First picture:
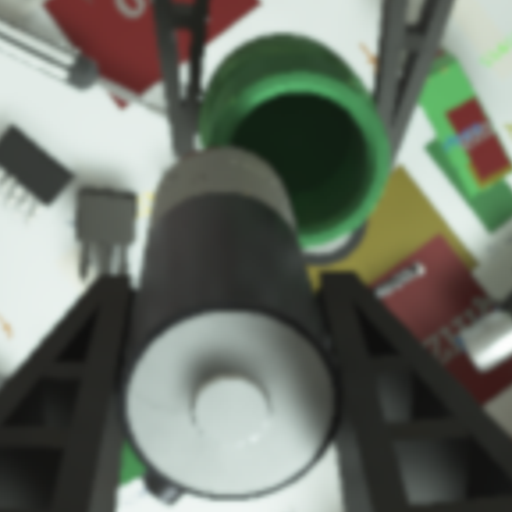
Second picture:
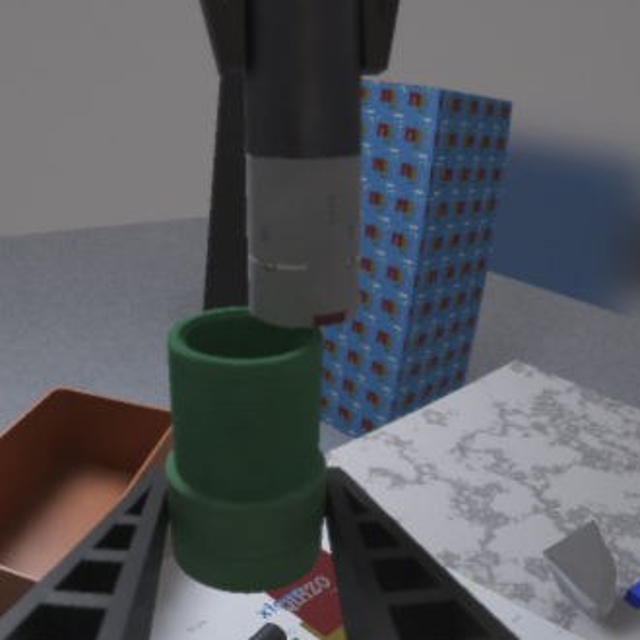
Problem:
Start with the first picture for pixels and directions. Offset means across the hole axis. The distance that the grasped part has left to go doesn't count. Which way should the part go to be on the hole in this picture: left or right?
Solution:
right

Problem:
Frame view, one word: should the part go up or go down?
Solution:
up

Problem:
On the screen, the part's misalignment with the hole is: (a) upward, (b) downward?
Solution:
(b) downward

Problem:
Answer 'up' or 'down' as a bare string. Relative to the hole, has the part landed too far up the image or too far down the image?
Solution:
down
